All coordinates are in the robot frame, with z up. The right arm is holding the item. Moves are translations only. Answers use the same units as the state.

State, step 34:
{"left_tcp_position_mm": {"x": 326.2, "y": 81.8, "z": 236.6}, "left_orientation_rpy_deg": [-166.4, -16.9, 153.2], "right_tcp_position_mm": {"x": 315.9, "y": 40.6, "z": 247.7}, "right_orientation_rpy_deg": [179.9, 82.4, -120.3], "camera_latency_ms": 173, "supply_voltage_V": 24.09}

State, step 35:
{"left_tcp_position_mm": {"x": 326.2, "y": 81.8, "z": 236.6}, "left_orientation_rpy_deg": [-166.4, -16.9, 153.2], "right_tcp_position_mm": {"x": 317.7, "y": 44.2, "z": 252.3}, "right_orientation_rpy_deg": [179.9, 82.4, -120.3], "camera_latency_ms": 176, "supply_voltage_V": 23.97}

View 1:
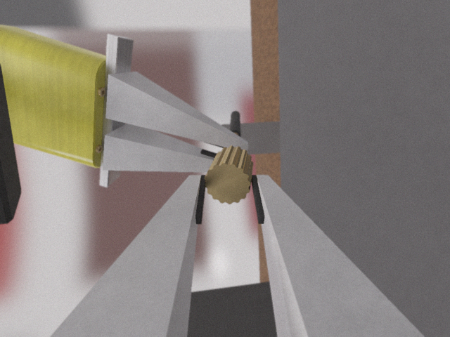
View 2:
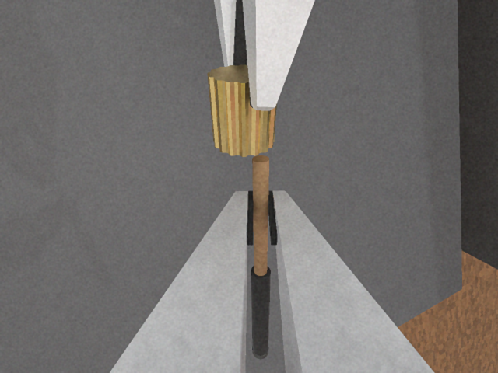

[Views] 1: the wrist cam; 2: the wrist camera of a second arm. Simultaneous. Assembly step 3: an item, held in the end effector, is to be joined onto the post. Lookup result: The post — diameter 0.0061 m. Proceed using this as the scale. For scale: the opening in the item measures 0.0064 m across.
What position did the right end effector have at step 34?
{"x": 315.9, "y": 40.6, "z": 247.7}
